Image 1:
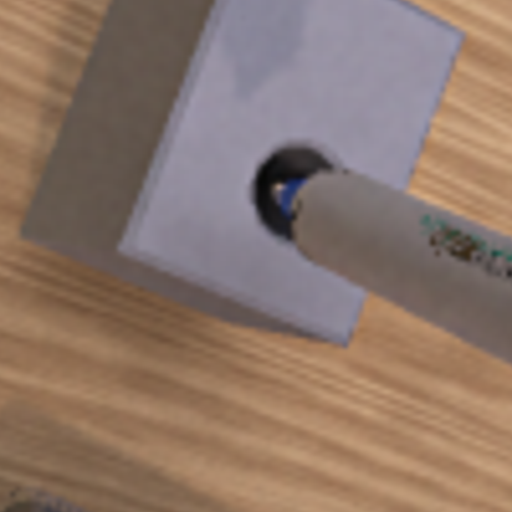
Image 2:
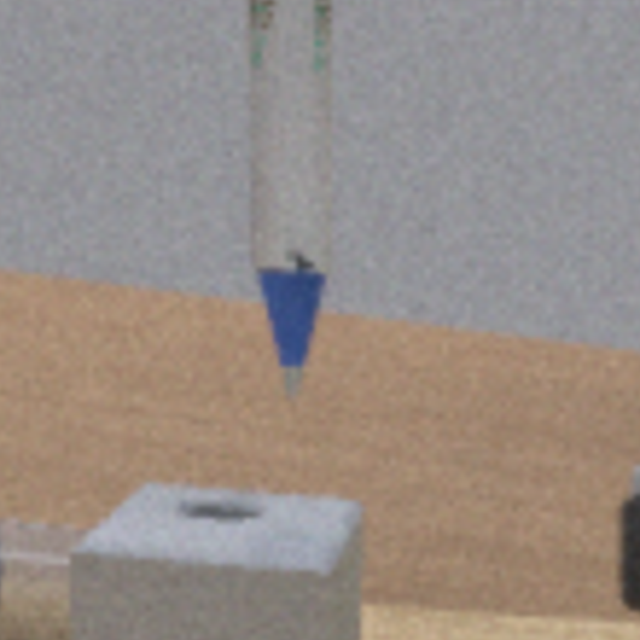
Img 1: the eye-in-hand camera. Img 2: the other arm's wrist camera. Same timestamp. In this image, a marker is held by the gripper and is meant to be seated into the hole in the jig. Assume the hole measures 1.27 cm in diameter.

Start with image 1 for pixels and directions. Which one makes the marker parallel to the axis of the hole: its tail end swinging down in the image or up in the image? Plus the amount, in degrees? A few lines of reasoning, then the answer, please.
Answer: Leading end at (277, 190)
50 mm back along its center line: (463, 277)
If it were straight, that would be at (472, 203)
The difference has a component of 75.3 px down in the image
At about 9.64 px/mm, that's 75.3 / 9.64 = 7.8 mm
Its tail end leans asin(7.8 / 50) = 9° that way, so its leading end points up in the image
=> Up, 9 deg

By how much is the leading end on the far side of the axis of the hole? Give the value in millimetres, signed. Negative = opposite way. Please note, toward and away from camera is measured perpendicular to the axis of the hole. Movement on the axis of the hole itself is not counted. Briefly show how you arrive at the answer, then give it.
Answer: Image 1: leading end at (277, 190), hole at (300, 193)
Image 2: leading end at (292, 397), hole at (218, 509)
Let g be the gap along the axis, d the offset away from image 1's camera, and s the offset downward in image 1
s ≈ -0.2 mm
In image 1 it looks -2.9 mm out along the axis: 0.41 g + 0.91 d = -2.9
In image 2 it looks 16.6 mm out along the axis: 0.98 g - 0.04 d + 0.19 s = 16.6
Solving: g = 16.5 mm, d = -10.6 mm
=> -10.6

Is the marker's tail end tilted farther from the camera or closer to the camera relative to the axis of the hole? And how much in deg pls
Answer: 0 deg
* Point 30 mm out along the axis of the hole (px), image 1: (403, 200)
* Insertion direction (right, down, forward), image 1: [-0.56, -0.13, 0.82]
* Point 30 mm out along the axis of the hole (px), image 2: (220, 299)
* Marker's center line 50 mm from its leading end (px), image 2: (290, 32)
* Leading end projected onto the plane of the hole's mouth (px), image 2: (290, 510)
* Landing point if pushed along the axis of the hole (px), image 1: (225, 186)

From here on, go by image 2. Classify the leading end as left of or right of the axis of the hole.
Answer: Right

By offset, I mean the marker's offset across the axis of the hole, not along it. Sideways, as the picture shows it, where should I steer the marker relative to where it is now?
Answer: Further left
